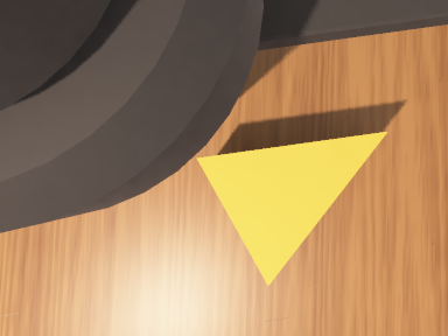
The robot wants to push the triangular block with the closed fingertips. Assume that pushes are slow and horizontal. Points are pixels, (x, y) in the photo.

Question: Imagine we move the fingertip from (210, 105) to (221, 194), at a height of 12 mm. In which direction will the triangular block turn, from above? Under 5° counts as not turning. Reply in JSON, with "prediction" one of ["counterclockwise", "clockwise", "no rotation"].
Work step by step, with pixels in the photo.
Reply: In the photo, it goes mostly down.
The center of mass is at (285, 188).
The push's line passes left of the center of mass.
Pushing down, left of the center of mass, turns it counterclockwise.
Answer: {"prediction": "counterclockwise"}
